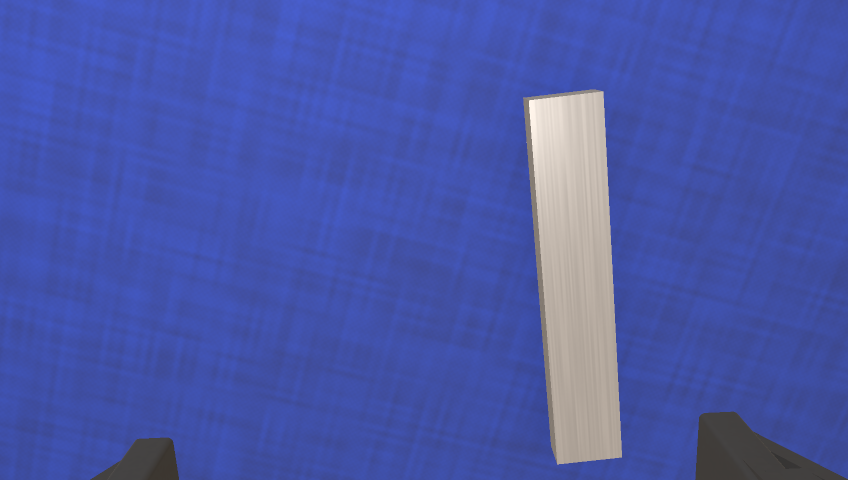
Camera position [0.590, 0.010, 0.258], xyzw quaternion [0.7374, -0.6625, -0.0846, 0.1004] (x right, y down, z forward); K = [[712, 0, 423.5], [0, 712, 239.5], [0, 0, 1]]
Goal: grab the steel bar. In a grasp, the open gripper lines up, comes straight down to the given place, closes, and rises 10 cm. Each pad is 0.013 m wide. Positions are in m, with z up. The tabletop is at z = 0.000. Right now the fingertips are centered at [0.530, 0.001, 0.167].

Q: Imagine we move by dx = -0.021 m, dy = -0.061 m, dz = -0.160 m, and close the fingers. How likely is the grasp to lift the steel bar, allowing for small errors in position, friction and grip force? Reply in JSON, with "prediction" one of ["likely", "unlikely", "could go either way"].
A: {"prediction": "likely"}
